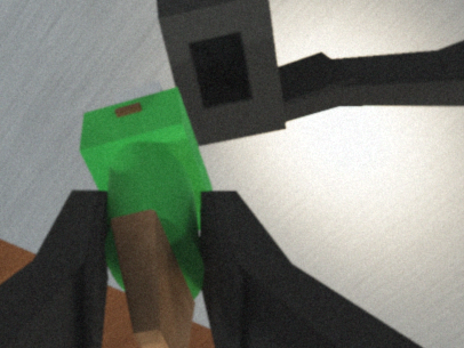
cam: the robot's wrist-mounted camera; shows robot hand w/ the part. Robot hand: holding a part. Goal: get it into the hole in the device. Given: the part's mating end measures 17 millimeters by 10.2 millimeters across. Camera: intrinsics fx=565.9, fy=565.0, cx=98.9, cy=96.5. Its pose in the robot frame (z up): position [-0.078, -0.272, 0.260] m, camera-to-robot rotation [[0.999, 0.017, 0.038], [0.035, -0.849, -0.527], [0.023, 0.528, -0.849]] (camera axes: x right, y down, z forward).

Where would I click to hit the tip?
(148, 114)

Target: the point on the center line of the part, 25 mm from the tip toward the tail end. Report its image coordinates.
(151, 188)

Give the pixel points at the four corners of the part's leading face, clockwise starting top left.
(116, 92), (158, 80), (178, 136), (139, 146)

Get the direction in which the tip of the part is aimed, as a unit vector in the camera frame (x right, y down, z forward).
[0.05, -0.54, 0.84]

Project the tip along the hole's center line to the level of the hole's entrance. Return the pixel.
(147, 96)

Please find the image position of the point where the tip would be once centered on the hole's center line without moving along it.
(226, 90)

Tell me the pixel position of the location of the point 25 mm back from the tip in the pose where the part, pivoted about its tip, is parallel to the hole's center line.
(151, 188)

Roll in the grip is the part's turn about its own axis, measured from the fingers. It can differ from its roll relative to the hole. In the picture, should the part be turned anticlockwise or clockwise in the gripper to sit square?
clockwise

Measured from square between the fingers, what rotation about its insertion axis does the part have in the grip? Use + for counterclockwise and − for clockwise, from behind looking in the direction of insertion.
18°

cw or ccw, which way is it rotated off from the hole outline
ccw

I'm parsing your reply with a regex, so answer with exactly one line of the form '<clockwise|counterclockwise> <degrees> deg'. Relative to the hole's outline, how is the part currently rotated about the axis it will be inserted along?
counterclockwise 4 deg

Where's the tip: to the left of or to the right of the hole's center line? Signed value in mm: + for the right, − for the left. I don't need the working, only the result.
-18

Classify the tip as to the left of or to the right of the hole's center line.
left

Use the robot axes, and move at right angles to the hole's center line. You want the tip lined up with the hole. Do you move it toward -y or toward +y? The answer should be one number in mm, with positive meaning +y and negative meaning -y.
8

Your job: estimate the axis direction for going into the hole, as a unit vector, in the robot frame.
[0.07, 0.02, -1.00]

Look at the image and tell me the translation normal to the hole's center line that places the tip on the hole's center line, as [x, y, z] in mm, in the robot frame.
[16.5, 7.7, 1.3]

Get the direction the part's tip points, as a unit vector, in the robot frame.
[0.07, 0.02, -1.00]

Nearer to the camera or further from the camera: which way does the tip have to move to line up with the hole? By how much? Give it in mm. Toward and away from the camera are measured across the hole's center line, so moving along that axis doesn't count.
4 mm nearer

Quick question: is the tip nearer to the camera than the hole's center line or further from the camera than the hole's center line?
further

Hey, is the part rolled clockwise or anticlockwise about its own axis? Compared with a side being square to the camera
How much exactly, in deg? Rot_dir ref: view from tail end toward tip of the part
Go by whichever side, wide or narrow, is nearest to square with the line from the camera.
16 degrees anticlockwise
